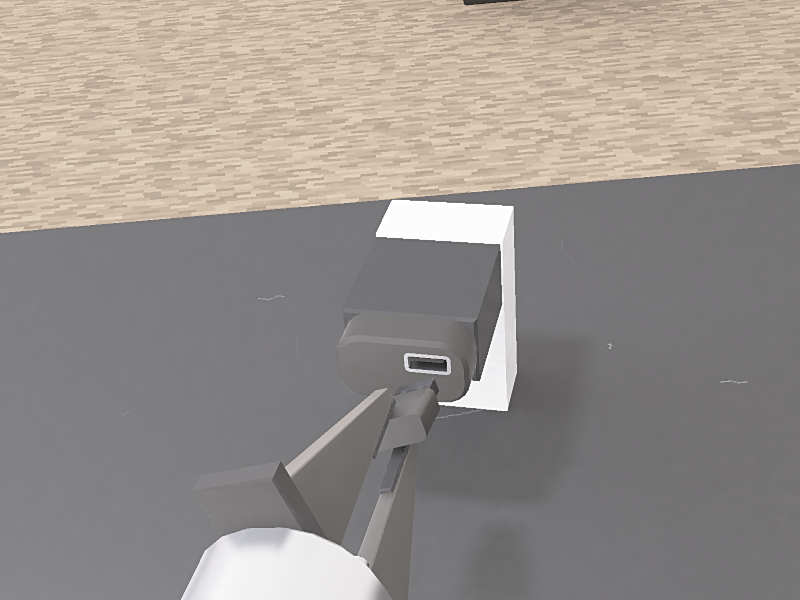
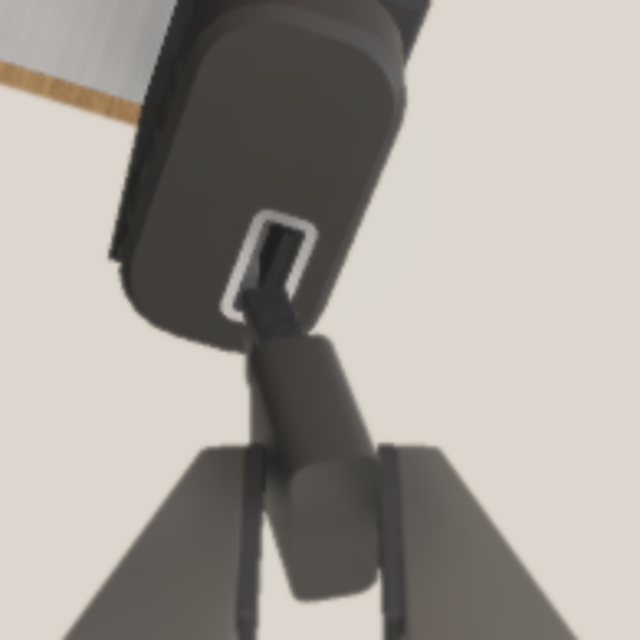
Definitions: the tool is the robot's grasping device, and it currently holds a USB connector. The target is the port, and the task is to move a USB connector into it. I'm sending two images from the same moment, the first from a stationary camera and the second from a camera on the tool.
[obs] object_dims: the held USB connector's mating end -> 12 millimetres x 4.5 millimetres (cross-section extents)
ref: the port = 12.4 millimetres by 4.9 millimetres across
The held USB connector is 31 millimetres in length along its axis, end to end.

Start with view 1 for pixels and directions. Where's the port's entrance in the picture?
(427, 364)
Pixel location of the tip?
(418, 389)
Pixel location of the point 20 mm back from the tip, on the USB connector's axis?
(402, 417)
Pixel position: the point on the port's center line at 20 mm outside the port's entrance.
(412, 404)
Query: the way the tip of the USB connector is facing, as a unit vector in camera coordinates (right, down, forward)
[0.24, -0.34, 0.91]
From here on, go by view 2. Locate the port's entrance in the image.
(268, 270)
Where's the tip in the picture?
(264, 331)
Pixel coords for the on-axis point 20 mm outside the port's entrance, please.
(262, 372)
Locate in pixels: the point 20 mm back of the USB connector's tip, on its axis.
(308, 456)
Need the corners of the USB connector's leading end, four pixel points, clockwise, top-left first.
(242, 288), (285, 282), (285, 372), (244, 379)
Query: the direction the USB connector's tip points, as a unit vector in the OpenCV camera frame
[-0.23, -0.53, 0.82]
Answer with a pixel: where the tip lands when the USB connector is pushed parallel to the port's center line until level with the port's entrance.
(268, 271)
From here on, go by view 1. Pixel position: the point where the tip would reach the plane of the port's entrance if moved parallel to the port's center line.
(427, 364)
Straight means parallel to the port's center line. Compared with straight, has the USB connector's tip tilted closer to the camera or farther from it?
Farther from the camera.
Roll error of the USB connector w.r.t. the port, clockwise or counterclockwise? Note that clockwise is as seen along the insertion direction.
Counterclockwise
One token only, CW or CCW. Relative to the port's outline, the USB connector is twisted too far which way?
CCW
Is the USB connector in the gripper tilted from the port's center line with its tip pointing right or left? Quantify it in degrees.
4° right
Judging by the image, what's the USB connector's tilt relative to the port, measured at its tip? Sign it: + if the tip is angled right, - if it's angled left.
4°
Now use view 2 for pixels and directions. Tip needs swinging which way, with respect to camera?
Away from the camera.
